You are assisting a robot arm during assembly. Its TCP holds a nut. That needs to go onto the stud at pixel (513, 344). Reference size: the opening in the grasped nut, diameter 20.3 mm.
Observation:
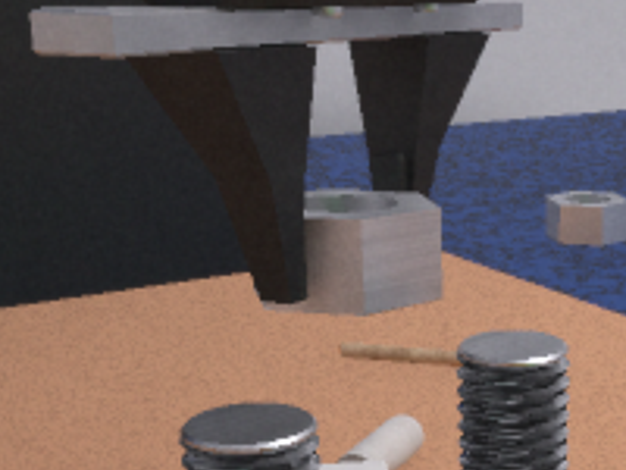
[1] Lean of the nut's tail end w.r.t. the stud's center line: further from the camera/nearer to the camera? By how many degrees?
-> 2° further

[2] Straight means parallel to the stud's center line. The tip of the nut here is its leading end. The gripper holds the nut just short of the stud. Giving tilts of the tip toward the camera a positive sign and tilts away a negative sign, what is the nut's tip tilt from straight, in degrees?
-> +2°

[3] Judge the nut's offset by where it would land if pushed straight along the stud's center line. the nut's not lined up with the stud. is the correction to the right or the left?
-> to the right

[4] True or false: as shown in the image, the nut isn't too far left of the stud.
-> False

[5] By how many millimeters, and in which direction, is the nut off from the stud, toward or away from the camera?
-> 26.3 mm away from the camera

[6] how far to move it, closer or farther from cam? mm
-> closer, 26.3 mm

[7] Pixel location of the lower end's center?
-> [347, 294]

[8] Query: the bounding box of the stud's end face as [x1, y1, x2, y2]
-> [460, 329, 565, 360]

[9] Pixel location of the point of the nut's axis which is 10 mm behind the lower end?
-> [344, 241]

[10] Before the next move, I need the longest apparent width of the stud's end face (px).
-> 104

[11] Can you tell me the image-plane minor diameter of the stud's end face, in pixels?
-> 30

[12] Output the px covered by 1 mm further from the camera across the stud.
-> 1.7

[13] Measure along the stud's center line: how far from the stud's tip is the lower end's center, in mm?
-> 2.3 mm

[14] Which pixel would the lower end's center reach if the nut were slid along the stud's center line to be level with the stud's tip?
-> [347, 306]

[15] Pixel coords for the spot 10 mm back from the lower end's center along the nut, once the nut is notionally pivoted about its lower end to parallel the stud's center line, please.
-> [344, 241]
